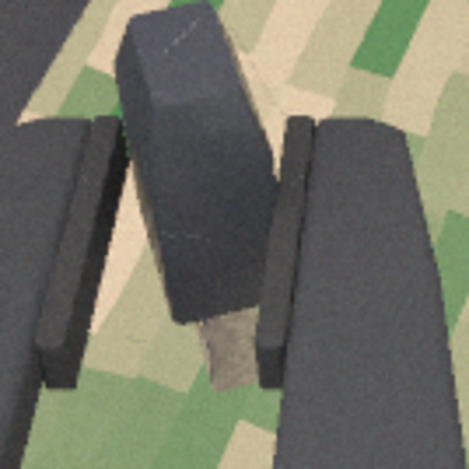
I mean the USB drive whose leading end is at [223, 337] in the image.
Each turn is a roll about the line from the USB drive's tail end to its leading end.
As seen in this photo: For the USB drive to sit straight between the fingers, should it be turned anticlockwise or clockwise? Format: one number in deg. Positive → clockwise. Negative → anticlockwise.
20
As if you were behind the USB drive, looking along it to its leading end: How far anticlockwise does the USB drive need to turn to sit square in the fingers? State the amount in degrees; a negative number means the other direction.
-20
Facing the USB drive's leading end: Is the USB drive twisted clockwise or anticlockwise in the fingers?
clockwise
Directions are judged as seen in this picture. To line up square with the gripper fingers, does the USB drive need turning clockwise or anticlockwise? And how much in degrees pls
clockwise, 20 degrees
